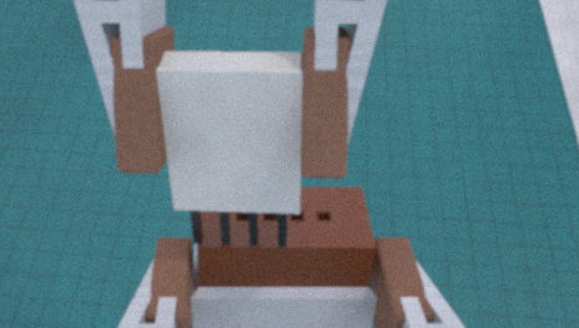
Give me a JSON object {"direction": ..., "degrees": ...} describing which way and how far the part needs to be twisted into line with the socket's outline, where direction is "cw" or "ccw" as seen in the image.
{"direction": "ccw", "degrees": 5}
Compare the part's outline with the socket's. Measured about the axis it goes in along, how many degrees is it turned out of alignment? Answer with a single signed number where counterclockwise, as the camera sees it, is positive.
-5 degrees
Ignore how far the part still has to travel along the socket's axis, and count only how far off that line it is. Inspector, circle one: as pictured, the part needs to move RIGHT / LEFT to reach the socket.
Right
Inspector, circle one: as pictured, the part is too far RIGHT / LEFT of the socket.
Left
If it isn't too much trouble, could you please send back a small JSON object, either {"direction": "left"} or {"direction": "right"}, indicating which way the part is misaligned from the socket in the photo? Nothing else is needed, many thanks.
{"direction": "left"}
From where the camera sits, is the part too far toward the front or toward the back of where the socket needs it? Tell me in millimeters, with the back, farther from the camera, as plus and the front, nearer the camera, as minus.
-8.0 mm
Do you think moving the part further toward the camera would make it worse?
Yes
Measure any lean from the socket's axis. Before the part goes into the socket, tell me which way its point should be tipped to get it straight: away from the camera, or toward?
Away
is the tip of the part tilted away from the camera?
no
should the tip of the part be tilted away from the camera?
yes
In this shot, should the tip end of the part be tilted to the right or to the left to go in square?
It should be tilted to the left.
